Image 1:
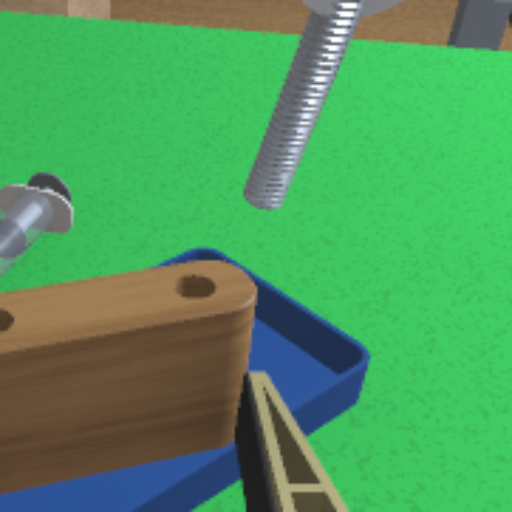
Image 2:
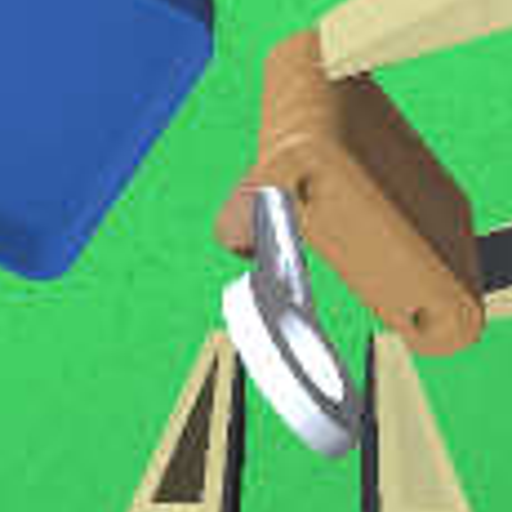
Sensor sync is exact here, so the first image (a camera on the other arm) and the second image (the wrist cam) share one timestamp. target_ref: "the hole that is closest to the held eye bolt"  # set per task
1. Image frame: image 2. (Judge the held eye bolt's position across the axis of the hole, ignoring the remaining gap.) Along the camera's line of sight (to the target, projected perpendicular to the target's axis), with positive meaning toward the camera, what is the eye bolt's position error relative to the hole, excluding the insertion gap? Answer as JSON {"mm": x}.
{"mm": 7.5}

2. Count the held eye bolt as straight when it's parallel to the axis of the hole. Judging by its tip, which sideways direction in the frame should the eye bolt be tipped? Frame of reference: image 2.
Right

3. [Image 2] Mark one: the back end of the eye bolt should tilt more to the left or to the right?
left

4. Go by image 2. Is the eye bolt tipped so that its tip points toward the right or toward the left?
Its tip points toward the left.

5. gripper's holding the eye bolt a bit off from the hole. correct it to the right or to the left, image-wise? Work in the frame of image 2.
to the right

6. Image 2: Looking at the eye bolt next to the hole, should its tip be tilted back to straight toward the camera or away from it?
Its tip should be tilted back toward the camera.

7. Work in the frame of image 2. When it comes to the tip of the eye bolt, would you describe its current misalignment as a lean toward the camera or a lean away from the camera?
Away

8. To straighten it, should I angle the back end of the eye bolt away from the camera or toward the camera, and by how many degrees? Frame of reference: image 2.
Away from the camera, 14 degrees
